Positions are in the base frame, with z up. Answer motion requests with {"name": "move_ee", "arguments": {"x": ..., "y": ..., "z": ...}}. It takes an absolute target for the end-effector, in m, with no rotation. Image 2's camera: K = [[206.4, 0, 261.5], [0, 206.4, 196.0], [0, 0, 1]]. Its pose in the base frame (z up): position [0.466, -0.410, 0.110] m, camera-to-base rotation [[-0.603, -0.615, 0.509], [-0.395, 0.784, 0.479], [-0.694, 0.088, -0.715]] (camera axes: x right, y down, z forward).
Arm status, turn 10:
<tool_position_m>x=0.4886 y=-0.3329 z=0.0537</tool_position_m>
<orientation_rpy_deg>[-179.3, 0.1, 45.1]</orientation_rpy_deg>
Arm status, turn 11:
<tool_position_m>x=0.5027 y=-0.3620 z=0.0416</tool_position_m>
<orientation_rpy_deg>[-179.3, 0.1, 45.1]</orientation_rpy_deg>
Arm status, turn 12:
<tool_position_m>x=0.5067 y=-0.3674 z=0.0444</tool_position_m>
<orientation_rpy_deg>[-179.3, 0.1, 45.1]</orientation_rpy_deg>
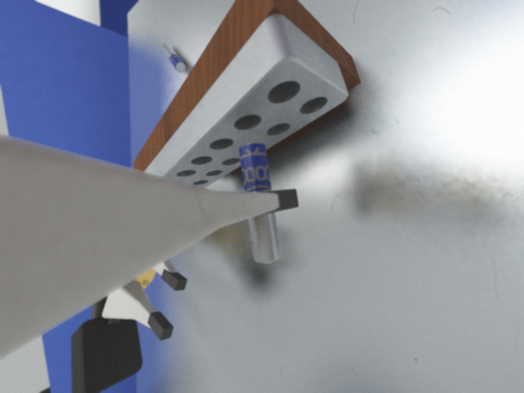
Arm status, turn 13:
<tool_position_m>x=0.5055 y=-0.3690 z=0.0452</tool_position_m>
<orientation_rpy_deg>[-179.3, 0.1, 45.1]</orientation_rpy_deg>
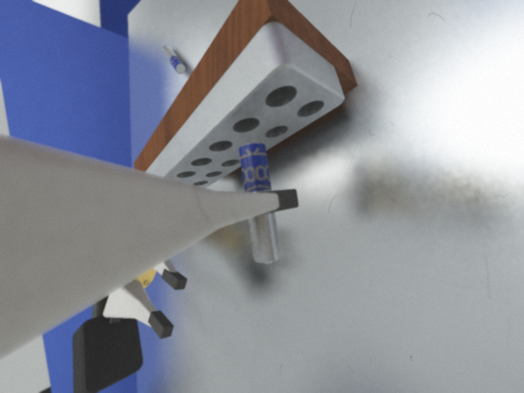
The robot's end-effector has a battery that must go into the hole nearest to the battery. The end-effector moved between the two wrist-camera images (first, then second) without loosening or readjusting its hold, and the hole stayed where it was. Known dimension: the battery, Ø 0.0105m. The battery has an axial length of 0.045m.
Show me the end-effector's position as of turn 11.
x=0.5027 y=-0.3620 z=0.0416
